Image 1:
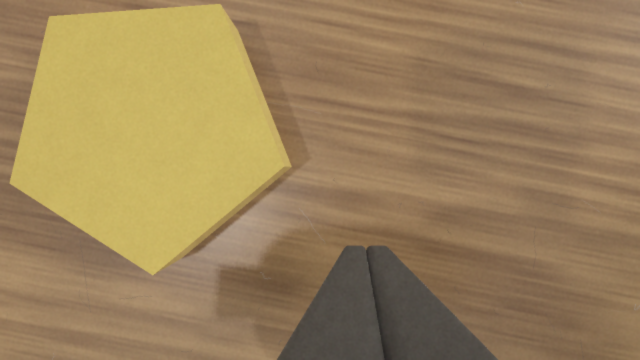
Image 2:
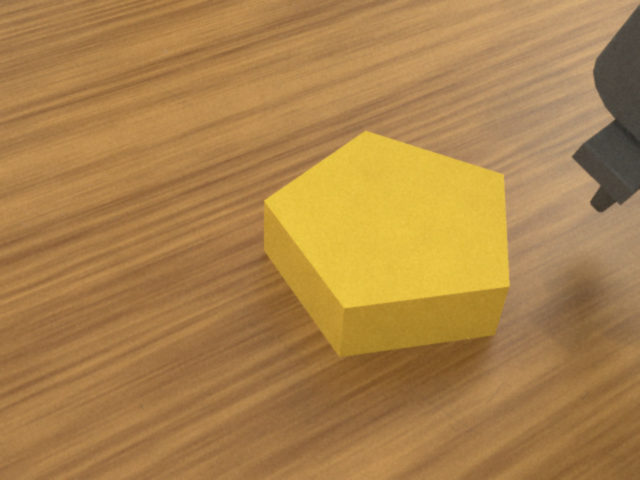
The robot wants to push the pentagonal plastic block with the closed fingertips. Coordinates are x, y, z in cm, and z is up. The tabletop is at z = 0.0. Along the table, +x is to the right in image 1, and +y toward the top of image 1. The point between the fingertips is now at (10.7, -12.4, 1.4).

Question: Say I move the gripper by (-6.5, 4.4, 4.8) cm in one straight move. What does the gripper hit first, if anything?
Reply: Nothing

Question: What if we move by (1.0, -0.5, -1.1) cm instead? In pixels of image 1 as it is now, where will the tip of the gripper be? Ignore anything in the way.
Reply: (395, 260)
